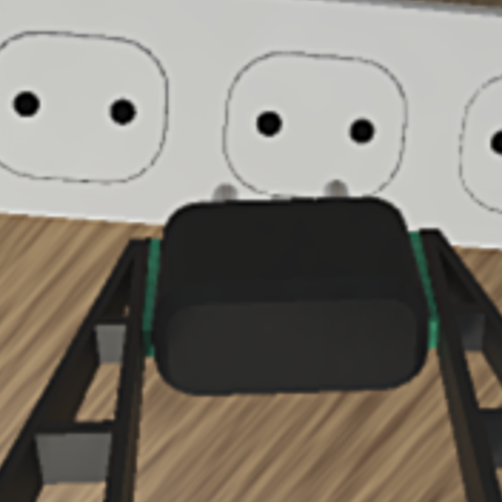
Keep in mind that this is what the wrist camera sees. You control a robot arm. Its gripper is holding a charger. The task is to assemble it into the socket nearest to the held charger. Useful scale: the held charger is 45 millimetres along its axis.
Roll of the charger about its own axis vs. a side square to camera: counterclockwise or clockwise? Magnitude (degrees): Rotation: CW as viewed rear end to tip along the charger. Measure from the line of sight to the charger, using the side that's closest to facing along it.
Clockwise, 3 degrees

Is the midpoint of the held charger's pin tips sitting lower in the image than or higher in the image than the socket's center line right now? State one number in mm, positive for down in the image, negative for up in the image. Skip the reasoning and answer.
5

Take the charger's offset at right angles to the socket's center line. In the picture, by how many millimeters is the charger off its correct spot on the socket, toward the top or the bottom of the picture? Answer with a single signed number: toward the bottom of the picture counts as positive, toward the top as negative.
+5 mm

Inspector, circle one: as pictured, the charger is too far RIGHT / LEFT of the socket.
Left

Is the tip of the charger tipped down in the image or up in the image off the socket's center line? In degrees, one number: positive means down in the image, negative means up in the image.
-15

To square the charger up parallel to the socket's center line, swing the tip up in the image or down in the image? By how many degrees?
Down, 15 degrees

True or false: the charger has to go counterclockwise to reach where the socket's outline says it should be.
False.
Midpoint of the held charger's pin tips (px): (280, 191)
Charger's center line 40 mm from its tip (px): (290, 325)
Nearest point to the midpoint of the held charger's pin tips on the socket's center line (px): (339, 159)
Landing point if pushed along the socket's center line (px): (265, 154)
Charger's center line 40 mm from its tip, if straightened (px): (307, 256)
